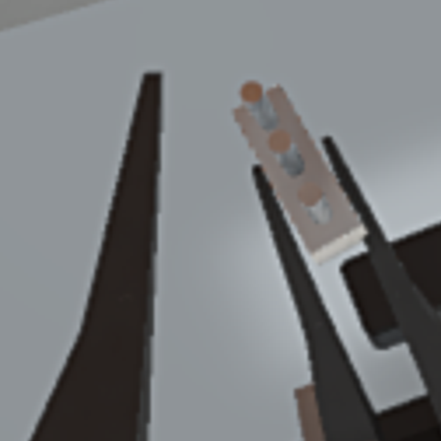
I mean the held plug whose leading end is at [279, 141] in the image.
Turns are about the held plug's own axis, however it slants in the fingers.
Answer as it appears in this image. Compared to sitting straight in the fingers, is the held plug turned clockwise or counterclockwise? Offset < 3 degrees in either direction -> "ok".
Counterclockwise
